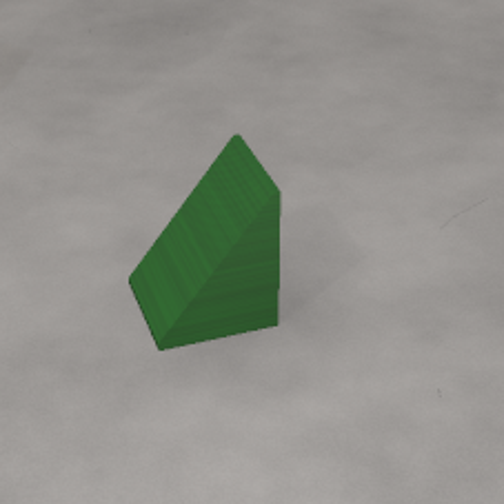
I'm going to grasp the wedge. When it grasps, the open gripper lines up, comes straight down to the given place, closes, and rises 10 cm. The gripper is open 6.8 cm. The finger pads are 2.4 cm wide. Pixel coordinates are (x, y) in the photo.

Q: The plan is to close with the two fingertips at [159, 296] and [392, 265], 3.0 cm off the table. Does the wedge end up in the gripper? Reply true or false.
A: false
